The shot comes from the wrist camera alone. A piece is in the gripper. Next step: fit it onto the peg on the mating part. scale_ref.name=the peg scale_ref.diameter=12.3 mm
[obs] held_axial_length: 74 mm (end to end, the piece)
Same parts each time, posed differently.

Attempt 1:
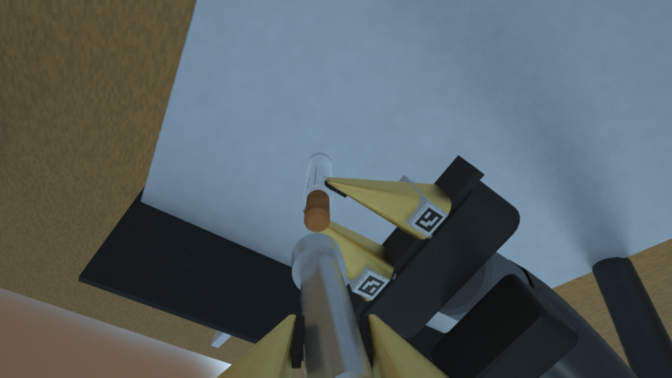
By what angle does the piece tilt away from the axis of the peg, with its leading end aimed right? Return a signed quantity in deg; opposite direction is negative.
-5.1
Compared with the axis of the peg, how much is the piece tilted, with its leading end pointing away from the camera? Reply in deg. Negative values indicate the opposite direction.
6.3
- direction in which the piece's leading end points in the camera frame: [-0.12, -0.23, 0.97]

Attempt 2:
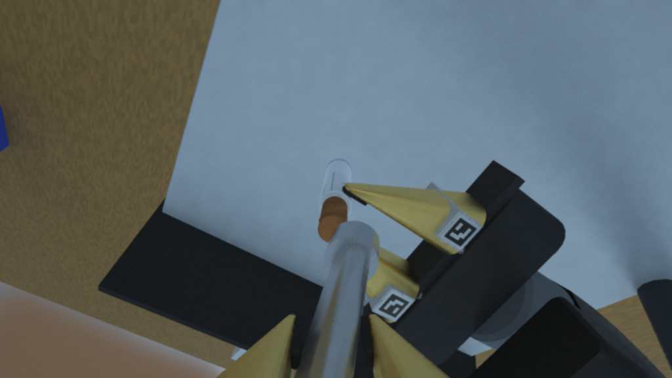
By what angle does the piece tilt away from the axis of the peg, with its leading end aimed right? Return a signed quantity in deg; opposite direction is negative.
7.4
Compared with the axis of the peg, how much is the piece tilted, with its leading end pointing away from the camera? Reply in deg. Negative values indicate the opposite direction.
-3.4
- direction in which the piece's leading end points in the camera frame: [0.16, -0.34, 0.92]

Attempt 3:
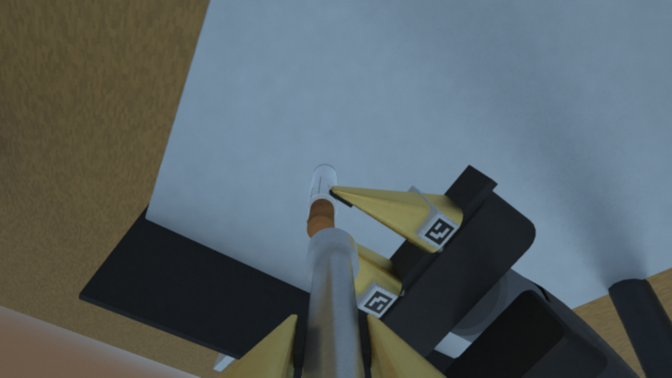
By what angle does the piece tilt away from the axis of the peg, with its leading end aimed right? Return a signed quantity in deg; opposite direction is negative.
0.0
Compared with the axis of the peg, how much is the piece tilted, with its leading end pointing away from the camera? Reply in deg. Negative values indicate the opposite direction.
0.0
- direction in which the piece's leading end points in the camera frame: [-0.01, -0.28, 0.96]

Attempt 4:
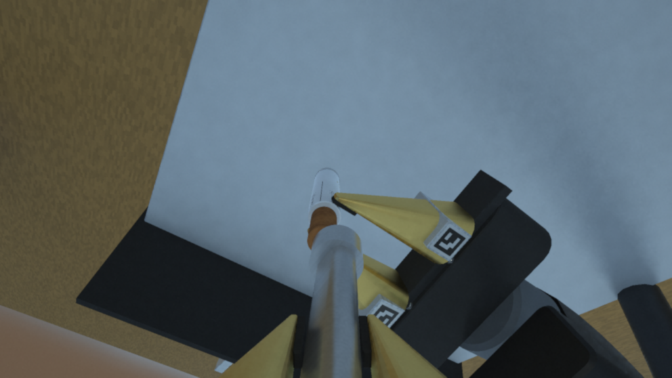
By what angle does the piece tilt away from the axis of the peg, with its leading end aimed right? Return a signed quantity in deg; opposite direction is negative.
1.8
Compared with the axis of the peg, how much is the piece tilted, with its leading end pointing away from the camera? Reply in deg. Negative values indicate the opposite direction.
-1.8
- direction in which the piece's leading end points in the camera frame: [0.03, -0.30, 0.95]

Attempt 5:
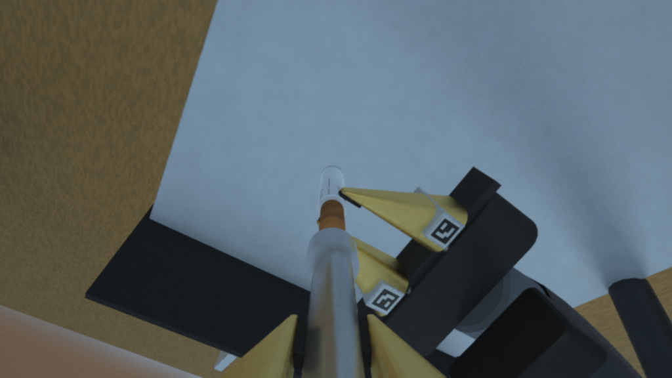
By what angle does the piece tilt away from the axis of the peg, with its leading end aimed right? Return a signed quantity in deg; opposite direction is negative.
0.0
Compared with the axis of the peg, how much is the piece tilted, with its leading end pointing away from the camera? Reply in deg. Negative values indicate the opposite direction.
0.0
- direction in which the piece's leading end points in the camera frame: [-0.01, -0.28, 0.96]

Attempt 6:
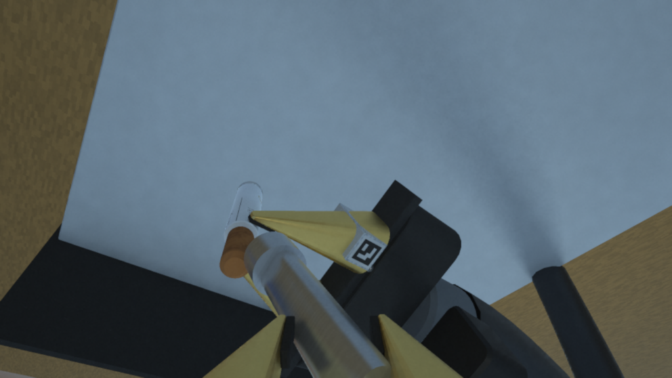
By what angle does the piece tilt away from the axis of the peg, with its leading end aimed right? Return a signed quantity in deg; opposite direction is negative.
-16.5
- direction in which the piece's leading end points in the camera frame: [-0.44, -0.25, 0.86]

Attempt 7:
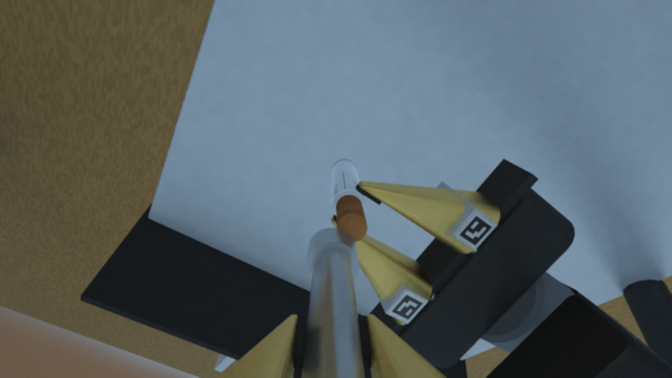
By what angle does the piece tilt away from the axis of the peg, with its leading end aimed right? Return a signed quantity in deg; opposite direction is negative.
0.0
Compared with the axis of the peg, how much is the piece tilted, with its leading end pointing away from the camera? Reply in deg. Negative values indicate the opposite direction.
0.0
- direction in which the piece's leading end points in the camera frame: [-0.01, -0.28, 0.96]

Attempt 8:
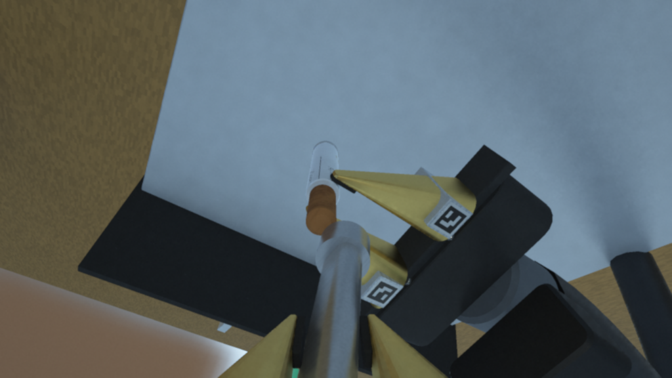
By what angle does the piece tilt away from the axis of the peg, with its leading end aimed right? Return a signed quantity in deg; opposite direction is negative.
5.7
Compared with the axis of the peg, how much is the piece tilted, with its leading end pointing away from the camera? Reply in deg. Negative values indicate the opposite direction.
1.3
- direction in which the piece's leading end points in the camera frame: [0.09, -0.34, 0.93]
